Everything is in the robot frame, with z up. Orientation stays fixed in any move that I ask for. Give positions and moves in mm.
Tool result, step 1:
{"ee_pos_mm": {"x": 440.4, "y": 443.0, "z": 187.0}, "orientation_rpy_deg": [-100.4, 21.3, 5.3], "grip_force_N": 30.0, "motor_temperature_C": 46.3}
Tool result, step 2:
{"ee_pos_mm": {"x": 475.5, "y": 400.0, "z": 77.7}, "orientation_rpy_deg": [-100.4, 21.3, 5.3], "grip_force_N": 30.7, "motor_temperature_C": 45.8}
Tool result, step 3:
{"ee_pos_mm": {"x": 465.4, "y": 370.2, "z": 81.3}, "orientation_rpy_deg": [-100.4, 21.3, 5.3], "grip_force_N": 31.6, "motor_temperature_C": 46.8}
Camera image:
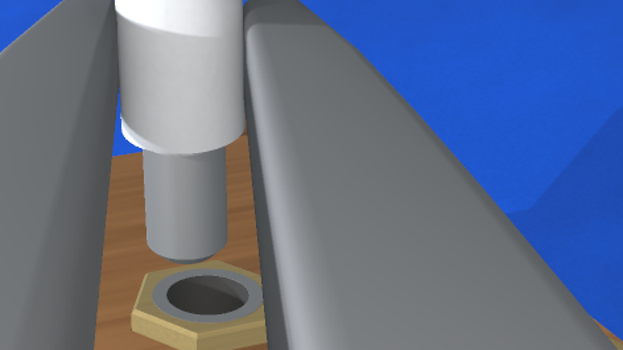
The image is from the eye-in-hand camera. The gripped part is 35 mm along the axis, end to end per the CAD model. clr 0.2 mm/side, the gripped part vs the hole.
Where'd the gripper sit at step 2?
{"x": 475.5, "y": 400.0, "z": 77.7}
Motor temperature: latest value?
46.8 C
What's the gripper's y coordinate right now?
370.2 mm
